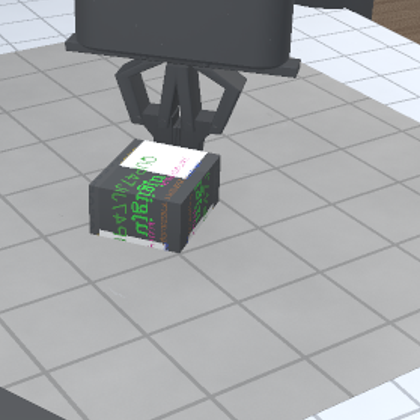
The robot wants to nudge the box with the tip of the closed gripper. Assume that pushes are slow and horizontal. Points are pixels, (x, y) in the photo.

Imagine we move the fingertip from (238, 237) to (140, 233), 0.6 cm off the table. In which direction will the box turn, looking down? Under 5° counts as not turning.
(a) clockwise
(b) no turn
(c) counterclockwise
a
